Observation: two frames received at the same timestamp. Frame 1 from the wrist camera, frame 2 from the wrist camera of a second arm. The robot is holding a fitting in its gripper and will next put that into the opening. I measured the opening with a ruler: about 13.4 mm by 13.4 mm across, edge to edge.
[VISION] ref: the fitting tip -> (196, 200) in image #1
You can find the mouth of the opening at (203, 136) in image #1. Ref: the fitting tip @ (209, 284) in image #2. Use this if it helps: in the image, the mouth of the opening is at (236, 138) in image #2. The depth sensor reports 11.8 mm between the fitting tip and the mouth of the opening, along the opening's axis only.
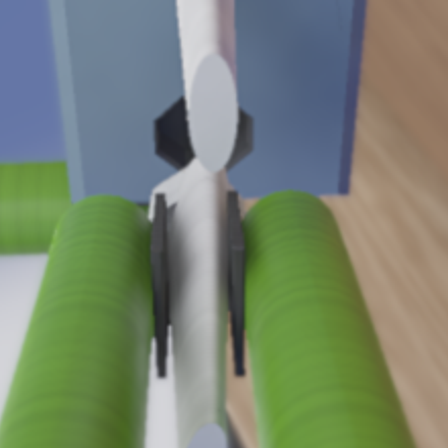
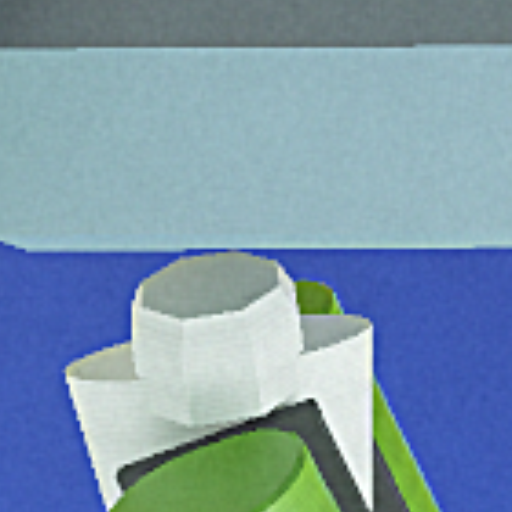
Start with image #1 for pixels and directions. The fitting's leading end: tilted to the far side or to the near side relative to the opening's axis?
Far side
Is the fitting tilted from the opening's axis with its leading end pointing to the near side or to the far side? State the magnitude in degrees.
5° to the far side
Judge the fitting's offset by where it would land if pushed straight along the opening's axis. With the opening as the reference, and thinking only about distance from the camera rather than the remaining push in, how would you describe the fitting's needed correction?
Closer to the camera
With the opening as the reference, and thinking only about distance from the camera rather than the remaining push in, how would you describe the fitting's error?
Further from the camera than the target
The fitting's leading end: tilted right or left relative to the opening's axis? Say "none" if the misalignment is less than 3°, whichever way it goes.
none
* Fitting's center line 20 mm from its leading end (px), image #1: (198, 290)
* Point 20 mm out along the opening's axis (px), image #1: (208, 225)
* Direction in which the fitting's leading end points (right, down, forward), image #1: [-0.02, -0.62, 0.78]
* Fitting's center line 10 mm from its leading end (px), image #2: (226, 395)
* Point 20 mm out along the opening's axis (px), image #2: (249, 365)
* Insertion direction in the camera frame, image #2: [0.00, -0.94, -0.35]
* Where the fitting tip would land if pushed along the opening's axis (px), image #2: (201, 147)
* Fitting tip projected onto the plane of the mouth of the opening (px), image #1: (194, 150)
